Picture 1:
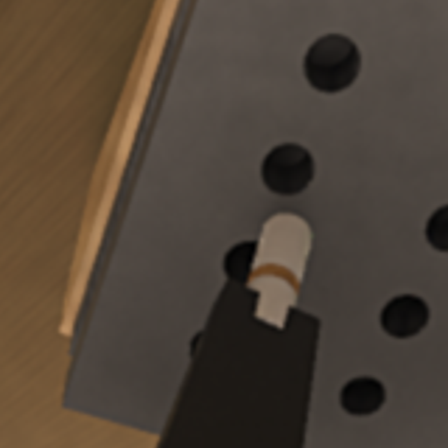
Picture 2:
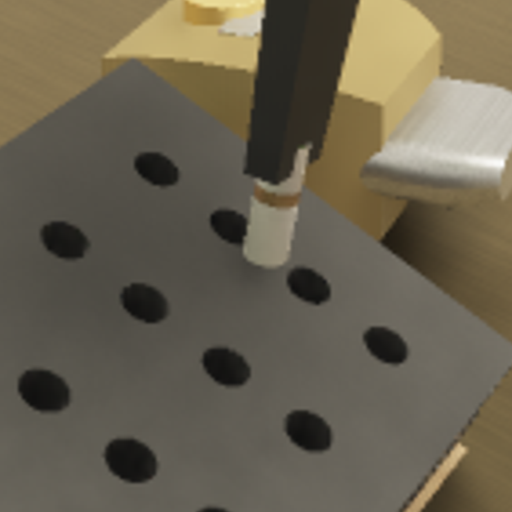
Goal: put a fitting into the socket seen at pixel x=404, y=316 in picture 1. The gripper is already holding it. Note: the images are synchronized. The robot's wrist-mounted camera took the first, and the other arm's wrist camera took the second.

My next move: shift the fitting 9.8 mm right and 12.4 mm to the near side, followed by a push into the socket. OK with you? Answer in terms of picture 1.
Not yet. That move goes the wrong way. Swing the fitting's rear end 16° right and 13° to the near side, pivoting on its tip. Move the fitting 9.8 mm right and 12.4 mm to the far side. Then slide it straight in.
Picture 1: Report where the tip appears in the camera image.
(288, 232)
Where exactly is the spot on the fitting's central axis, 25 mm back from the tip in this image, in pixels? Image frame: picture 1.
(234, 433)
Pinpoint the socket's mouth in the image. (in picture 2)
(145, 302)
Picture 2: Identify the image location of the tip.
(265, 256)
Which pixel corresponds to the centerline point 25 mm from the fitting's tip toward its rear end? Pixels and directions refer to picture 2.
(307, 33)
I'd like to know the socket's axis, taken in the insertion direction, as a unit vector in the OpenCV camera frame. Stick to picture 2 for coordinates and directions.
[-0.44, 0.74, 0.51]
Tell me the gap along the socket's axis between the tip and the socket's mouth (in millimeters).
1.3 mm
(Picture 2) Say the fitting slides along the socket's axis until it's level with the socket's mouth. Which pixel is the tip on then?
(260, 264)
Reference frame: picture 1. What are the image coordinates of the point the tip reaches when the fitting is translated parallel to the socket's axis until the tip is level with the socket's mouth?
(287, 226)
